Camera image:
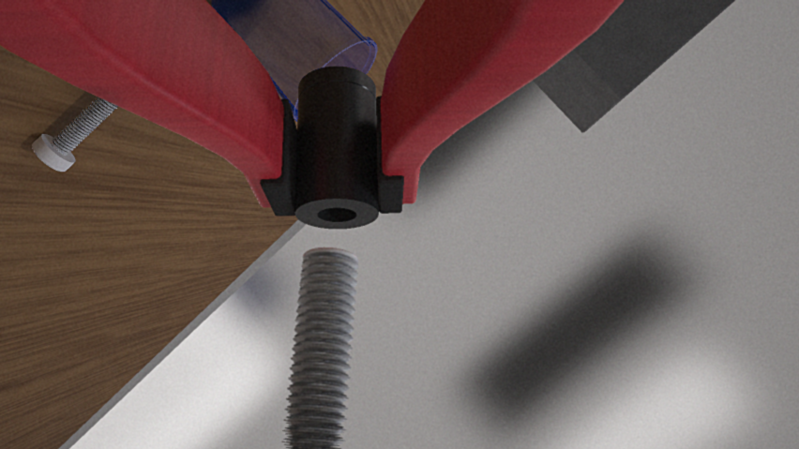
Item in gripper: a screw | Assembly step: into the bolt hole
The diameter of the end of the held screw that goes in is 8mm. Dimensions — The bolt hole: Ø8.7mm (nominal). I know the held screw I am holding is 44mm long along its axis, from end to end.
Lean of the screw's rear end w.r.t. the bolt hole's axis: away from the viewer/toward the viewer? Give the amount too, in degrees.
toward, 4 deg

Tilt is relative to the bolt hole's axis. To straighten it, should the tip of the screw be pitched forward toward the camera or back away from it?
The tip should be pitched forward toward the camera.

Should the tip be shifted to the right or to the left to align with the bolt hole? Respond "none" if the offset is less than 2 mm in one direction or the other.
none

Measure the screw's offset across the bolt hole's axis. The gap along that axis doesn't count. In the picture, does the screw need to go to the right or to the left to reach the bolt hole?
It needs to go to the right.

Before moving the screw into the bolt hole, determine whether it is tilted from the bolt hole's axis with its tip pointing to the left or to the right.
right

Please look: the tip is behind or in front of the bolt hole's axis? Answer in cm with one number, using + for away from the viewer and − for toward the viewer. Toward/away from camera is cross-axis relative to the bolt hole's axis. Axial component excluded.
-3.99

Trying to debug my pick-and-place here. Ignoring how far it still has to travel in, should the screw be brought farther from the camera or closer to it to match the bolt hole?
Farther
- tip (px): [330, 257]
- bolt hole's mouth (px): [337, 215]
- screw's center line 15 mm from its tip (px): [320, 365]
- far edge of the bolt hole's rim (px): [337, 222]
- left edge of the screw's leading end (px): [303, 255]
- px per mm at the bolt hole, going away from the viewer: 1.7
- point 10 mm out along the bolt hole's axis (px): [337, 259]
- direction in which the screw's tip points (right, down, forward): [0.06, -0.93, 0.37]
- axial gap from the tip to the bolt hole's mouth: 2.18 cm
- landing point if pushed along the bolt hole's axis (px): [331, 118]
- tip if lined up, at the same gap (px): [337, 313]
